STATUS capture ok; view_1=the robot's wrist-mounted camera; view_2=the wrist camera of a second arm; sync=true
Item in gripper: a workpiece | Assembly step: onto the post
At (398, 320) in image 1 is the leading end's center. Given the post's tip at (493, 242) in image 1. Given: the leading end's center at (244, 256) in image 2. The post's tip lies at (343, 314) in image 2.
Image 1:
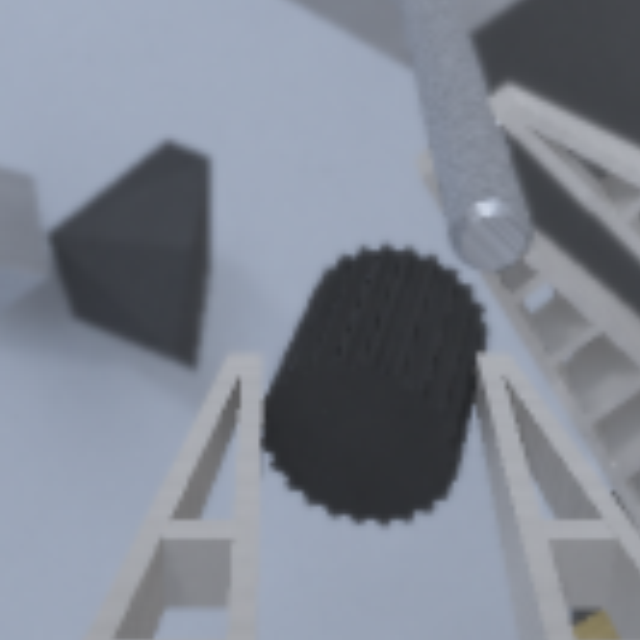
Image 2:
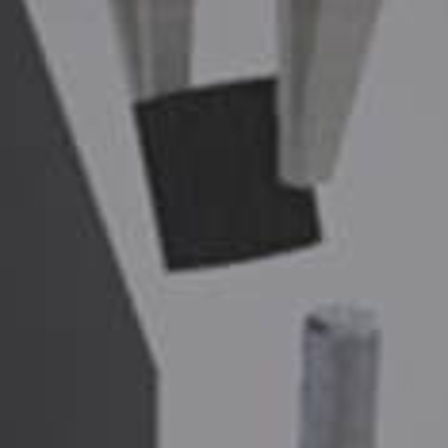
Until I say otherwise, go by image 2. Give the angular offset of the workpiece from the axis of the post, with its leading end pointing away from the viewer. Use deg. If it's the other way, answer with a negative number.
-11
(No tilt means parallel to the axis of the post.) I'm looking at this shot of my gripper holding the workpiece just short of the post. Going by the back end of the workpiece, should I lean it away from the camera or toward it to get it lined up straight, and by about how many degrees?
Toward the camera, 11°
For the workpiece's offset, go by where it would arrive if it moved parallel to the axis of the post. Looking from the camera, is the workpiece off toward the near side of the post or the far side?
Far side
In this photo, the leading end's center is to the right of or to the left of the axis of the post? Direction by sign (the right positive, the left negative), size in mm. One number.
-10
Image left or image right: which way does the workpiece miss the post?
Image left
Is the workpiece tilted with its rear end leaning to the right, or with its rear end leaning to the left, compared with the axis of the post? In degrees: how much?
12 degrees left
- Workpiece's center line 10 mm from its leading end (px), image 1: (374, 392)
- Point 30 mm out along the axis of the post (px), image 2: (357, 1)
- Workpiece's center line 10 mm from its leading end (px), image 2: (225, 156)
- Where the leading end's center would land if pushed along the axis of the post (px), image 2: (243, 303)
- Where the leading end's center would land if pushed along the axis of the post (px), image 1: (394, 288)
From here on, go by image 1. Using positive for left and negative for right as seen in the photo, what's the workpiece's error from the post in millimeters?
+10 mm
